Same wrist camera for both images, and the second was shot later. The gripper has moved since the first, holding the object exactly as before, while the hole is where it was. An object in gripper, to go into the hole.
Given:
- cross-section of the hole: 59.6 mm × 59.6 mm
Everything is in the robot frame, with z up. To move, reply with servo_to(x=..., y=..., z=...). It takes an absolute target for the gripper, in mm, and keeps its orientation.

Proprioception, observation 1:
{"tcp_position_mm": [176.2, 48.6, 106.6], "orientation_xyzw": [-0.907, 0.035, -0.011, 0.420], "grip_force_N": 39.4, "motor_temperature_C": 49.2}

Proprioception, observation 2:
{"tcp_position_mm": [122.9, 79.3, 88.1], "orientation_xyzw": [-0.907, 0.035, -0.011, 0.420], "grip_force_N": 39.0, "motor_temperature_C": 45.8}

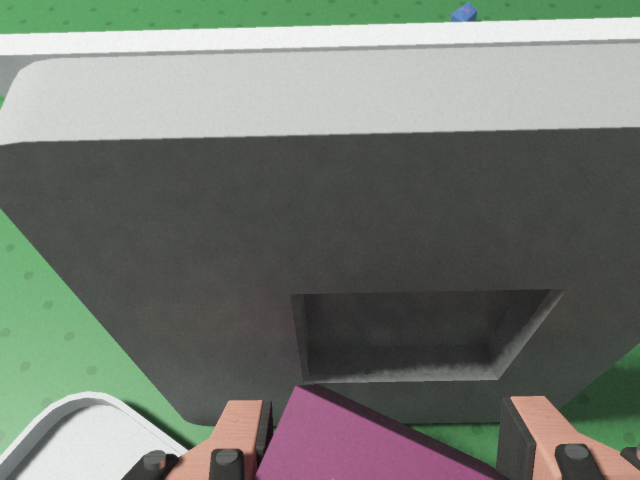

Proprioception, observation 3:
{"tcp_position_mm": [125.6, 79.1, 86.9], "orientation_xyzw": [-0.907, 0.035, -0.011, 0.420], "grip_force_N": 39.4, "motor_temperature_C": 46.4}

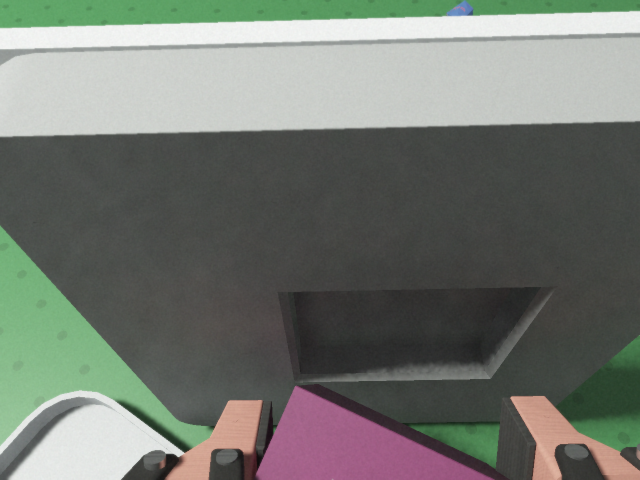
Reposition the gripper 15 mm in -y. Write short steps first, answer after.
Now at [125.6, 79.1, 86.9]
Move by [0.0, -15.0, 0.0]
x: 125.6 + 0.0 = 125.6
y: 79.1 - 15.0 = 64.1
z: 86.9 + 0.0 = 86.9
Answer: servo_to(x=125.6, y=64.1, z=86.9)
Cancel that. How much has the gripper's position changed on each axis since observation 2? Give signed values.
[2.7, -0.2, -1.2]
